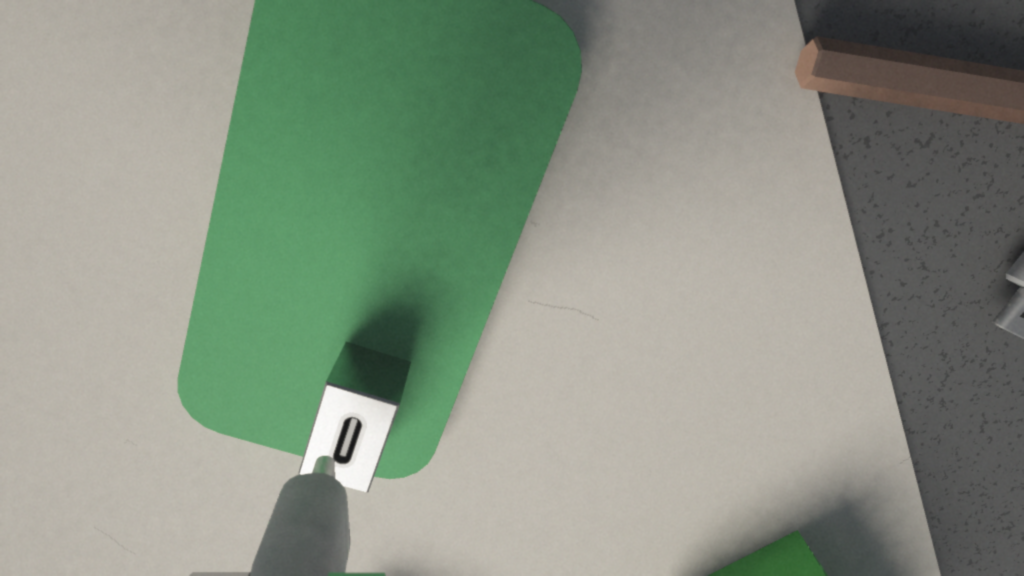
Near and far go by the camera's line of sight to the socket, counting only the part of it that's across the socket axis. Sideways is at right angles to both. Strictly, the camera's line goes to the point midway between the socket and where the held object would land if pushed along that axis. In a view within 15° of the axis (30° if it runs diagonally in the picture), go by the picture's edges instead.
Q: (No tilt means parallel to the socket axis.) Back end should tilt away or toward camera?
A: away
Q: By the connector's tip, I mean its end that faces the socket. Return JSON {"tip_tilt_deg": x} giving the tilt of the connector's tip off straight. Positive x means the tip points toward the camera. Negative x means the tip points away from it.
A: {"tip_tilt_deg": -5}
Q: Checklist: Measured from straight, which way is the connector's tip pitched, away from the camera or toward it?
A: The tip is pitched 5° away from the camera.
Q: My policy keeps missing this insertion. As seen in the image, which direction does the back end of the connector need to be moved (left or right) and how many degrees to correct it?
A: Left, 3 degrees
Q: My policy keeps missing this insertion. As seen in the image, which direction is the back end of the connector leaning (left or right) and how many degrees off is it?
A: Right, 3 degrees
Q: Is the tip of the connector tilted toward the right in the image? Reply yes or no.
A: no
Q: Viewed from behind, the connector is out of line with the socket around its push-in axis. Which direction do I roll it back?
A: Clockwise
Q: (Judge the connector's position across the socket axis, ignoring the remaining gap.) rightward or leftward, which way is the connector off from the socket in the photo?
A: leftward
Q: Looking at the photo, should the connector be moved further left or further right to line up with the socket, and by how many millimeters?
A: Further right, 0.7 mm
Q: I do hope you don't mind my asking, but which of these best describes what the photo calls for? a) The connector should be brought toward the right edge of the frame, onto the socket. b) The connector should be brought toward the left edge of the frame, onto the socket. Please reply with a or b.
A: a
